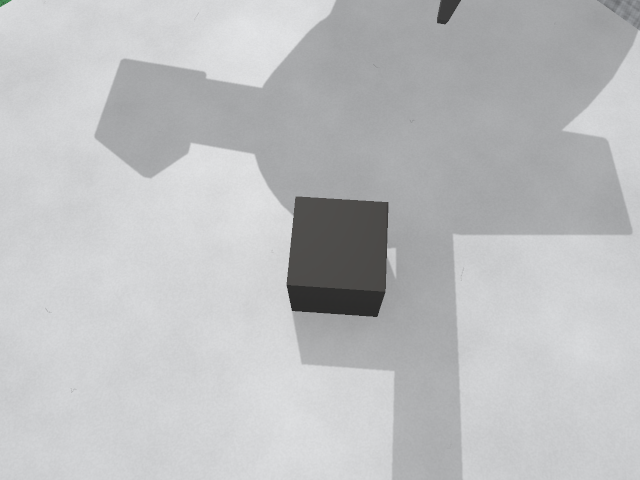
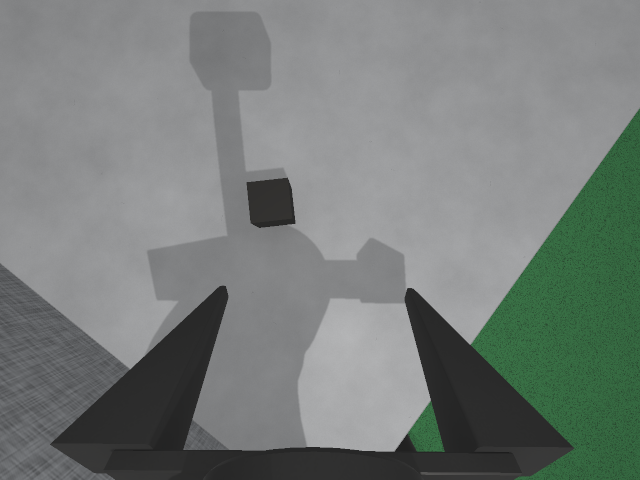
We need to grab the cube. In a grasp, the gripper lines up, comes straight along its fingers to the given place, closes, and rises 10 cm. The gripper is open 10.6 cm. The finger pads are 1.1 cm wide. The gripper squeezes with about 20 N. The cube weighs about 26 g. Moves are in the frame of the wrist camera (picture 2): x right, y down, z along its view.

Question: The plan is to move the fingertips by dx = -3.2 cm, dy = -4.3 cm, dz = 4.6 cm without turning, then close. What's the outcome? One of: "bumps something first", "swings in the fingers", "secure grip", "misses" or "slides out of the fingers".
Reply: slides out of the fingers

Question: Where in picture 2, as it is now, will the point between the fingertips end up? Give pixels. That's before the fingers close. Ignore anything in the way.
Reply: [275, 224]

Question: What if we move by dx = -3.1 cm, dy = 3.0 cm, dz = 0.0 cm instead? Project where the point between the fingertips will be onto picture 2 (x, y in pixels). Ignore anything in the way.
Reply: [264, 342]

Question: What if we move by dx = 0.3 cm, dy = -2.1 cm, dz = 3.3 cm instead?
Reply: [320, 253]

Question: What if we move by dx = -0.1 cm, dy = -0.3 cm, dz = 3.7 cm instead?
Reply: [315, 277]

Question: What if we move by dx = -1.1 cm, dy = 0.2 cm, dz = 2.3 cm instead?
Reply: [301, 288]

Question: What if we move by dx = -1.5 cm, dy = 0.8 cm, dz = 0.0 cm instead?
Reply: [292, 306]

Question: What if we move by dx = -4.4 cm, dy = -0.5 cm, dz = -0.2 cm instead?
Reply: [240, 284]
